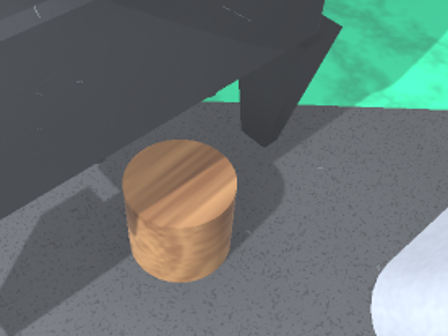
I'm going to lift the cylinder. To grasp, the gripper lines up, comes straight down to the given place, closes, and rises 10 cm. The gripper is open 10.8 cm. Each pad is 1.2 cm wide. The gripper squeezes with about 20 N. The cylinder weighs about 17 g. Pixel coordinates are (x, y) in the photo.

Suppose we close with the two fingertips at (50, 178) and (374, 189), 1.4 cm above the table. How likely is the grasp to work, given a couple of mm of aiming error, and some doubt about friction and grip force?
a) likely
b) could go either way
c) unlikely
b
